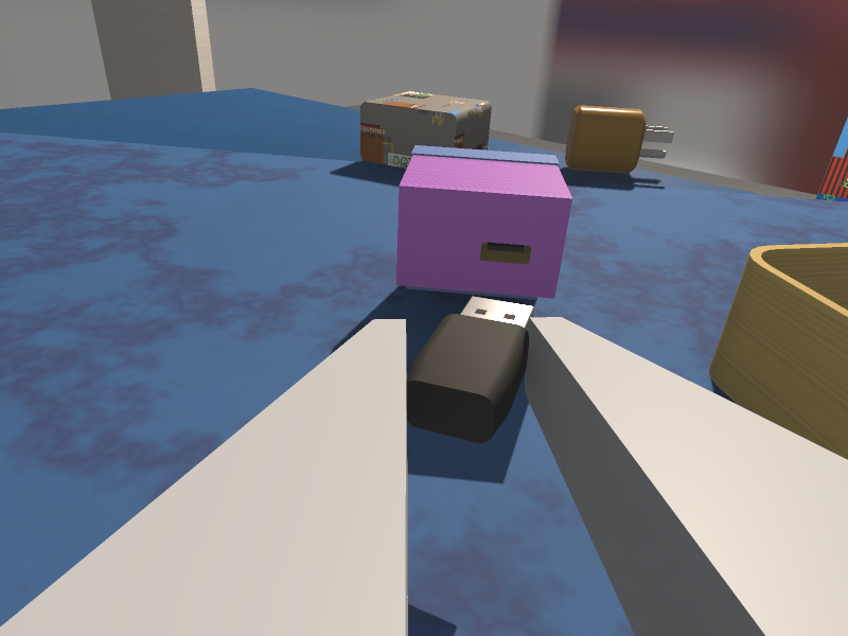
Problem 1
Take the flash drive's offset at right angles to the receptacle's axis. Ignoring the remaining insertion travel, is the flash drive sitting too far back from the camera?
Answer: No.
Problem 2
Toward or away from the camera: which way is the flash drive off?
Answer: Toward the camera
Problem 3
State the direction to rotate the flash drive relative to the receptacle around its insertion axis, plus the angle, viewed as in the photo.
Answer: clockwise, 3°
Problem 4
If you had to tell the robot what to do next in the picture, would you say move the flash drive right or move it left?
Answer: I'd say move it right.
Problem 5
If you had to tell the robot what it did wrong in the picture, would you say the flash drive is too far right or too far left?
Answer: I'd say it's too far left.
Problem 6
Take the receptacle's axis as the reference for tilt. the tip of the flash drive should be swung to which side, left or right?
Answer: left
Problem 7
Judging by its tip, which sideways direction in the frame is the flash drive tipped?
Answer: Right
